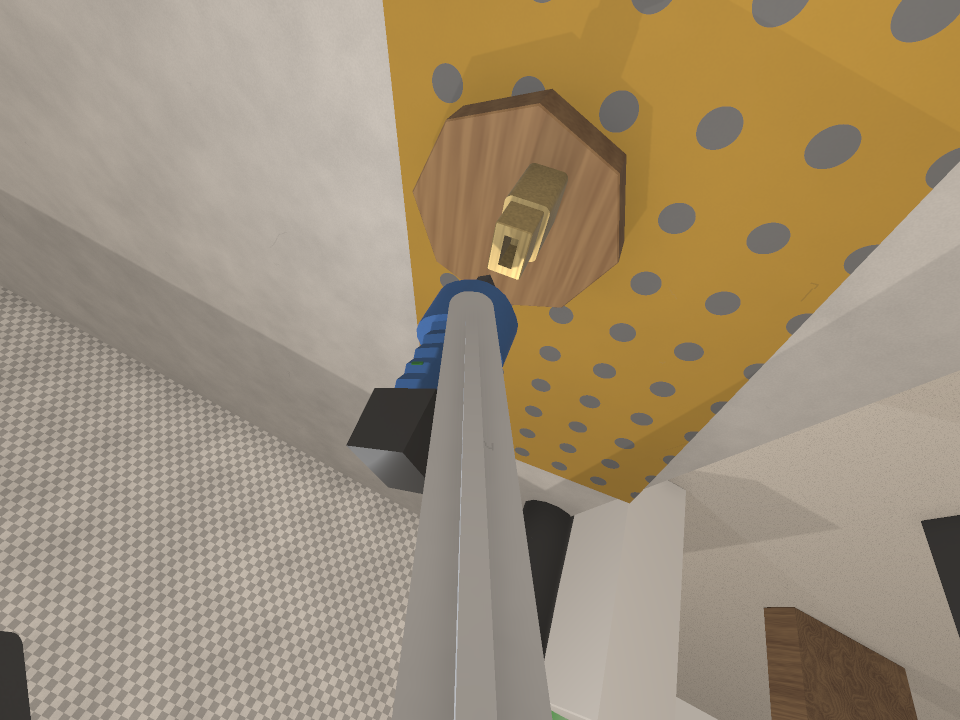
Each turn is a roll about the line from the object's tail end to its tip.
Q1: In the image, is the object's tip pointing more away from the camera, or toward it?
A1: away
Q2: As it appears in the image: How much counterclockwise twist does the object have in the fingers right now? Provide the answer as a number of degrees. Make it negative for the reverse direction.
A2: 28
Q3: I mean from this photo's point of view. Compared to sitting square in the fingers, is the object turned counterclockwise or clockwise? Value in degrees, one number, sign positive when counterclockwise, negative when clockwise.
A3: 28
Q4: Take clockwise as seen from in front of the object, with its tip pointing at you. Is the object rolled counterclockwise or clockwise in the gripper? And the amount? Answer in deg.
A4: 28° clockwise
